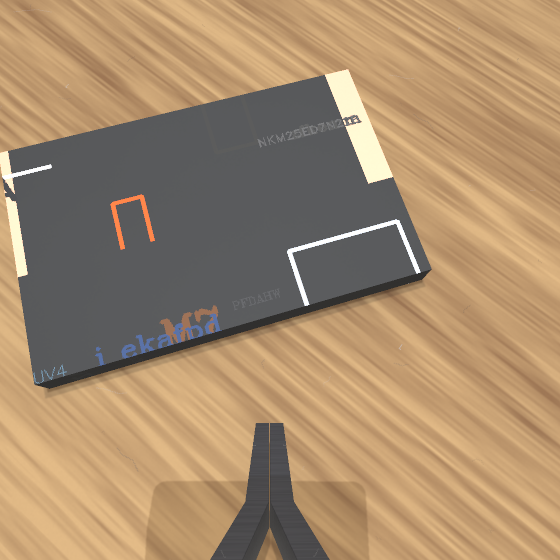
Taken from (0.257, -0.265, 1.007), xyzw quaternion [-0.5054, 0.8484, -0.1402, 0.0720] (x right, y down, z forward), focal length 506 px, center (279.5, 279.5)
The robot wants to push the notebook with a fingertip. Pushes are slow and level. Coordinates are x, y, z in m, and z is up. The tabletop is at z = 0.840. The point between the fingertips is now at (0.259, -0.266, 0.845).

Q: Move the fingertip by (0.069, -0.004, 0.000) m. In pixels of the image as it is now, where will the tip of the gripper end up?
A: (183, 244)

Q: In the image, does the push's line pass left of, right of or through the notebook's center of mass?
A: Left of it

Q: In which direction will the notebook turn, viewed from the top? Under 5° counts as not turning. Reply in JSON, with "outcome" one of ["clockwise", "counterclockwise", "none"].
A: {"outcome": "clockwise"}
